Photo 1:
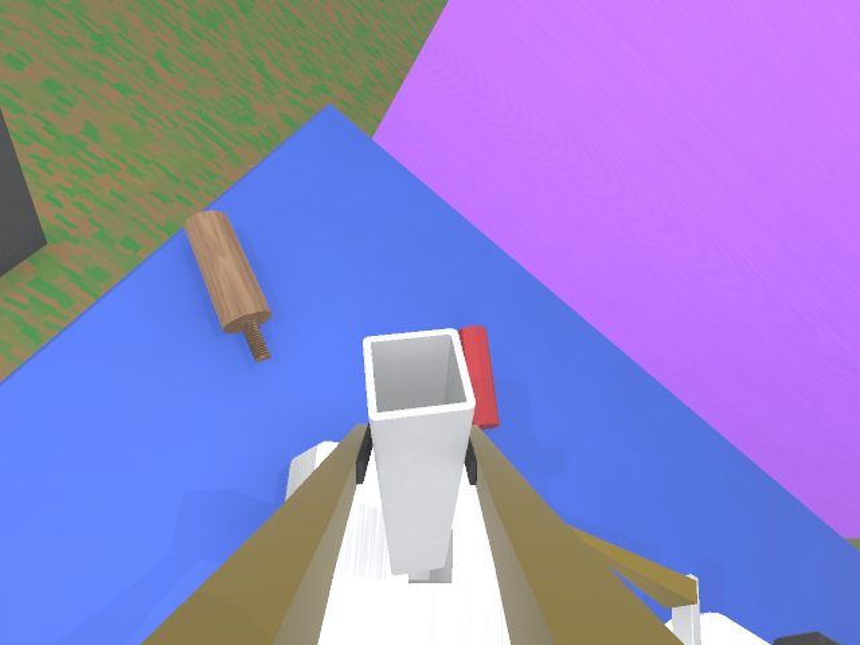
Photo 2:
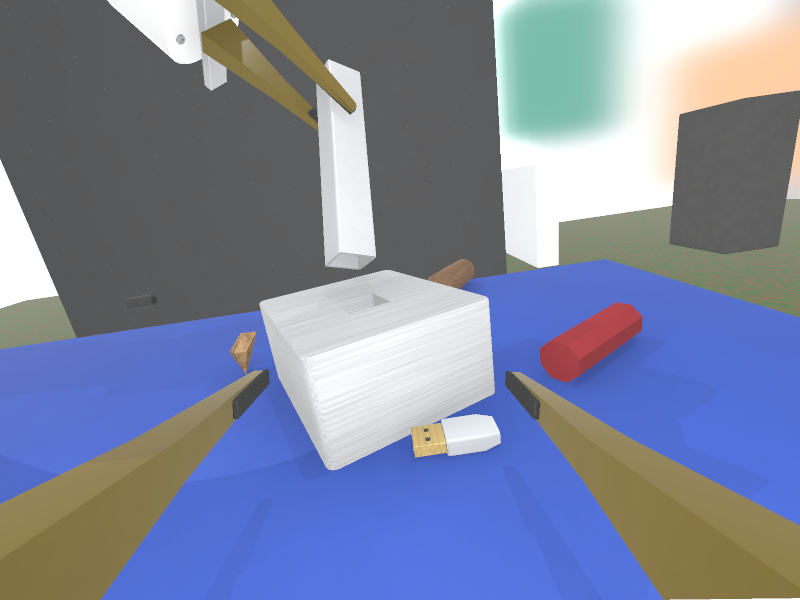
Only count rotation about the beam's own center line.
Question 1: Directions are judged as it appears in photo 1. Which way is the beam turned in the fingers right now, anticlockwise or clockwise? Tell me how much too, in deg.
anticlockwise, 8°
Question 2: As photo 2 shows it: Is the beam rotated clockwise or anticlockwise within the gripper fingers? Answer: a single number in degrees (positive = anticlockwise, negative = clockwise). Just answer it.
-8
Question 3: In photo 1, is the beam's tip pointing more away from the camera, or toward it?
away
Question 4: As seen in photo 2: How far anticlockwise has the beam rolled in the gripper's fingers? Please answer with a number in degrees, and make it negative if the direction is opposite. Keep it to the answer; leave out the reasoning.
-8
